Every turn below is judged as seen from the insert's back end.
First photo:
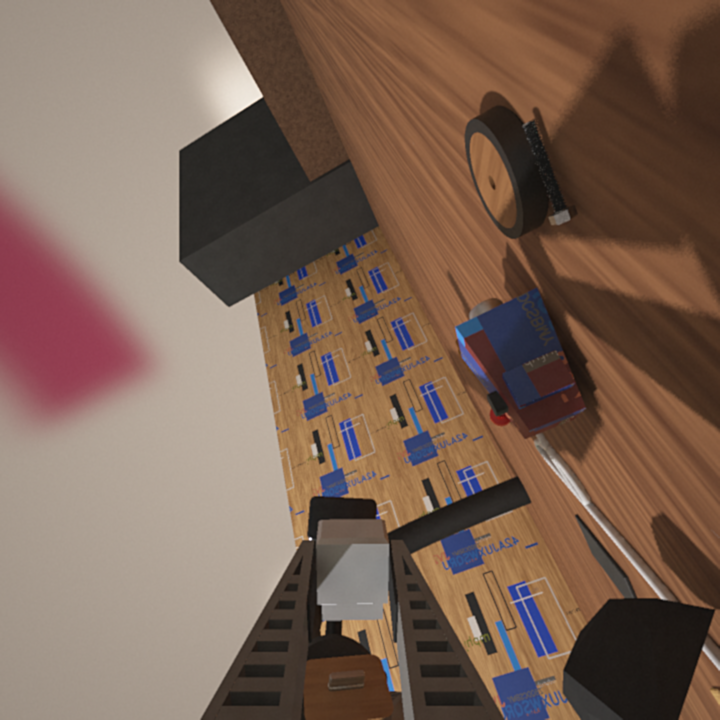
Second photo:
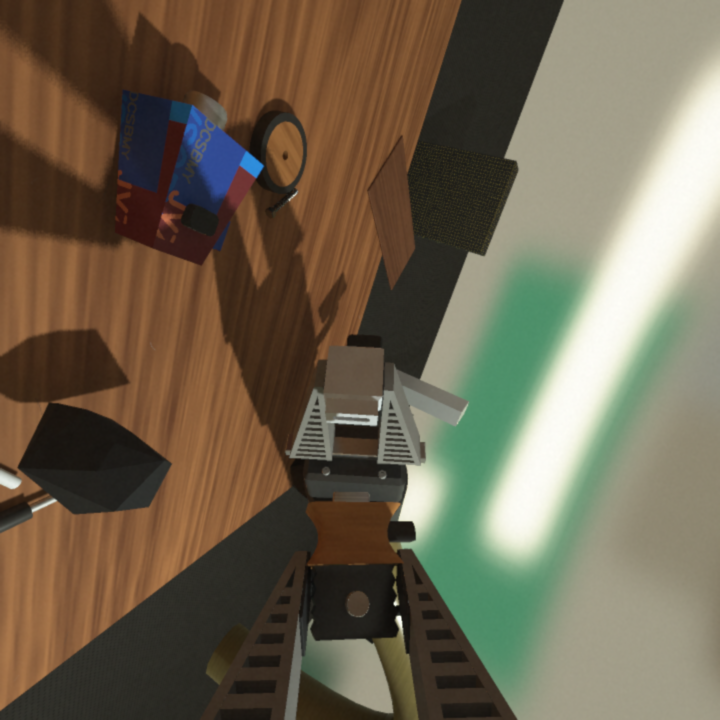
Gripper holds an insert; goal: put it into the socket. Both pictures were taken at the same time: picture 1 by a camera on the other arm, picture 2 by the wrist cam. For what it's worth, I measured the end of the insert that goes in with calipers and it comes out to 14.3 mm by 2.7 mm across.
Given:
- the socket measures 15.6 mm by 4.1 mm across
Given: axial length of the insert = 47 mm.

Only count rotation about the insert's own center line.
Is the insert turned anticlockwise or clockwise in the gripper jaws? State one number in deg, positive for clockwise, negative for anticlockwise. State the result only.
9
